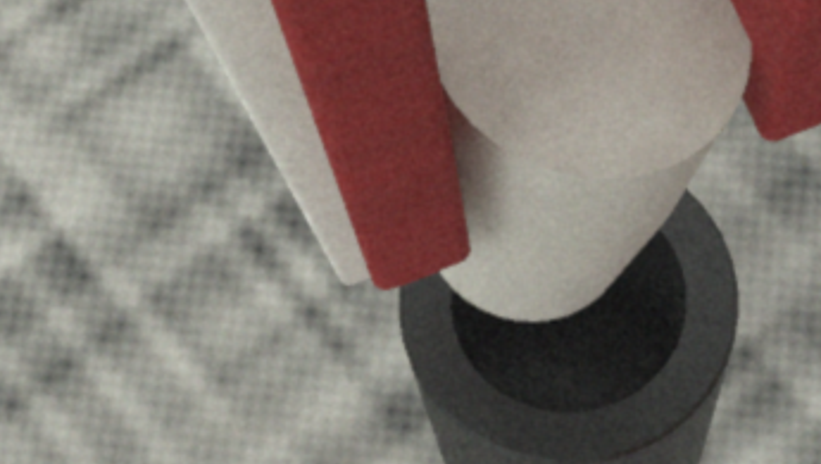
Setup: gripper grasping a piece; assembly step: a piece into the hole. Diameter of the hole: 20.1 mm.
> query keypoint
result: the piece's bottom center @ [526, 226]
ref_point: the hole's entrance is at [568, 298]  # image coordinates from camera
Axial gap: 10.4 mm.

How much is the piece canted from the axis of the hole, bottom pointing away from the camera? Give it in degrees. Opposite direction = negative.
-3

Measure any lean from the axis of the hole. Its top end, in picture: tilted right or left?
right

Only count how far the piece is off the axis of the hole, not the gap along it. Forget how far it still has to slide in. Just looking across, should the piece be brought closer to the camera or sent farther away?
closer

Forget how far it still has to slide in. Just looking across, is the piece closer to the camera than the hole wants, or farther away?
farther away

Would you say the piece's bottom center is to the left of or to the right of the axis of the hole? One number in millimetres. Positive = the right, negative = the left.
-3

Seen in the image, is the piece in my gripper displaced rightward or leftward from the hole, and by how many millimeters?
Leftward, 3 mm
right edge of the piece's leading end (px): [625, 228]
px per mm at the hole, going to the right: 11.8
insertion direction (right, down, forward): [0.00, 0.27, 0.96]
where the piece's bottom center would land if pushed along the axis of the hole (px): [530, 272]
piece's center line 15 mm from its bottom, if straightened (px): [519, 144]
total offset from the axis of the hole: 4 mm
